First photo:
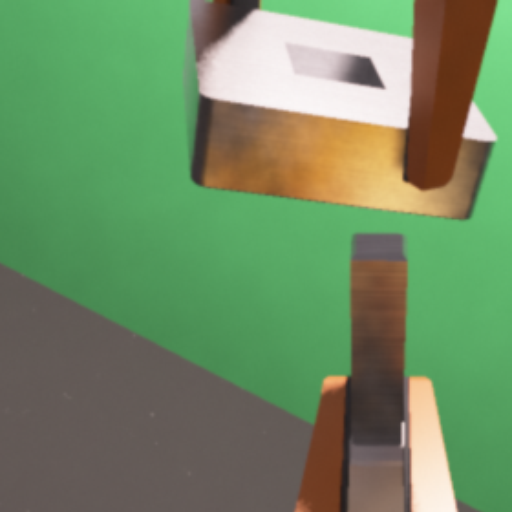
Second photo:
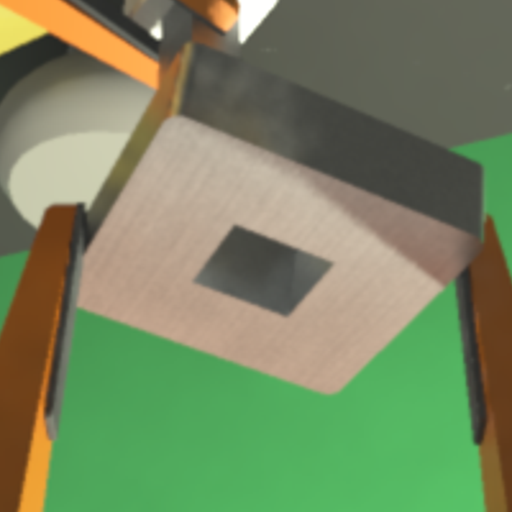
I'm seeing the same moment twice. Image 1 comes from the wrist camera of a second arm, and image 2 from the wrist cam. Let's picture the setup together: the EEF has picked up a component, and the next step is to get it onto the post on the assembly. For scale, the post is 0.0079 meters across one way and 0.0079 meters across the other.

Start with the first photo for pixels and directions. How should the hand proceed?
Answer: Swing the component's tail end 12° to the left, pivoting on its leading end. Roll it 11° clockwise, as seen from its tail end. Shift the component 8.1 mm to the right and 5.1 mm toward the viewer. Then guide it straight on.
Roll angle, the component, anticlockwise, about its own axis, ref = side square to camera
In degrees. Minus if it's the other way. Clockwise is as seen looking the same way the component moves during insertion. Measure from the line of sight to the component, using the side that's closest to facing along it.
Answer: 12
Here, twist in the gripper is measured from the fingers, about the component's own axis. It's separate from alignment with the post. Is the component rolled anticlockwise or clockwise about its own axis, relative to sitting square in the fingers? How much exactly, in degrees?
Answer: Clockwise, 24°
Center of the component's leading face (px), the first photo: (319, 144)
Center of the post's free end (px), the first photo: (379, 243)
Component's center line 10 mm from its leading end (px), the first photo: (333, 70)
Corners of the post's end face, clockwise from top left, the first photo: (356, 232), (402, 233), (403, 254), (355, 253)
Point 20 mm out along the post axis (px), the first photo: (381, 97)
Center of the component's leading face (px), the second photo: (273, 198)
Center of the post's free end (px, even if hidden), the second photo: (198, 159)
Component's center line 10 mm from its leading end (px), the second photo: (262, 268)
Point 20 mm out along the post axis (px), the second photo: (196, 272)
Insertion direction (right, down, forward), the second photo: [-0.05, -0.70, 0.72]
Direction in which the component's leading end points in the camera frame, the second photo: [0.10, -0.79, 0.60]
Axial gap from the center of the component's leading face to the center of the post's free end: 12.1 mm
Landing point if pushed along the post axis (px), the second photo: (270, 133)
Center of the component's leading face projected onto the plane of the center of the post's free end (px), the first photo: (321, 227)
